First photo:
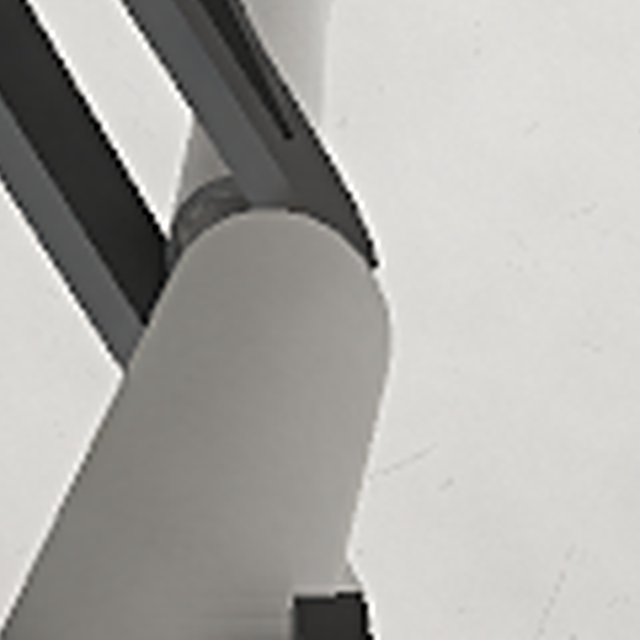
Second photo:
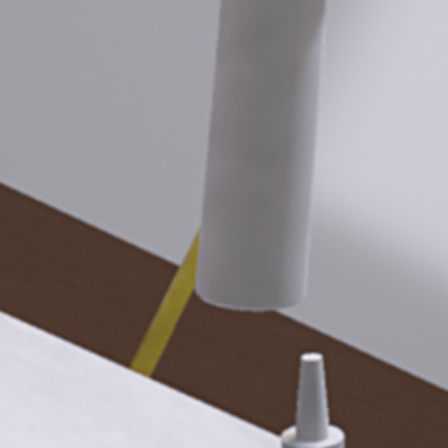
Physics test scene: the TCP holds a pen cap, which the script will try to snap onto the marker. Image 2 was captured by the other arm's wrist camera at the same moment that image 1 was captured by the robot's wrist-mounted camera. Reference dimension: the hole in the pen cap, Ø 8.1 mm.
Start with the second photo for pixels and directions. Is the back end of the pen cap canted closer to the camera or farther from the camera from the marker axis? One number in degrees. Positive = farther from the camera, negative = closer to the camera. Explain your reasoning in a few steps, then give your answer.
If it were straight, the pen cap would be seen about 78° from end-on
It's seen about 74° from end-on
Its back end leans 78 - 74 = 4° closer to the camera, so its leading end points farther from the camera
Answer: -4

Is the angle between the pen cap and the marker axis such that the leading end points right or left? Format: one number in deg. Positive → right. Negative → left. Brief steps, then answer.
Leading end at (250, 294)
20 mm back along its center line: (267, 87)
If it were straight, that would be at (251, 86)
The difference has a component of 16.2 px right
At about 9.92 px/mm, that's 16.2 / 9.92 = 1.6 mm
Its back end leans asin(1.6 / 20) = 5° that way, so its leading end points left
Answer: -5

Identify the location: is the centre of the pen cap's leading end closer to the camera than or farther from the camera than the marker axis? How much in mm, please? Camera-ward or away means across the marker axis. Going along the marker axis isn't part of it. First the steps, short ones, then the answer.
The second photo: leading end at (250, 294), marker at (311, 357)
The first photo: leading end at (277, 328), marker at (222, 397)
Let g be the gap along the axis, d the offset away from the second photo's camera, and s the offset to the right in the second photo
s ≈ -6.0 mm
In the second photo it looks 5.7 mm out along the axis: 0.96 g + 0.27 d + 0.01 s = 5.7
In the first photo it looks 2.1 mm across the axis (right is positive): 0.73 d - 0.68 s = 2.1
Solving: g = 6.8 mm, d = -2.7 mm
Answer: closer, 2.7 mm
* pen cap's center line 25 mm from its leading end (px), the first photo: (181, 601)
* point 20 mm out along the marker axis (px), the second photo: (310, 151)
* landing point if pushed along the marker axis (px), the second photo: (250, 367)
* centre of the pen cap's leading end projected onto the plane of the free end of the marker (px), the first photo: (282, 273)

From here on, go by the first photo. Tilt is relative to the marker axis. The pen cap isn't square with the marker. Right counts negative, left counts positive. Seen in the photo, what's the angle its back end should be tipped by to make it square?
-6°

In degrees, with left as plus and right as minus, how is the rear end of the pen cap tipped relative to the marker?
+6°

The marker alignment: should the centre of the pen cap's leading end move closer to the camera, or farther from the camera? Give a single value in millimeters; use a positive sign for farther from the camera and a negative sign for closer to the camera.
6.2

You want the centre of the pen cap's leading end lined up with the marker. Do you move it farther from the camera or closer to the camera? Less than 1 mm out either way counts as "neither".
farther
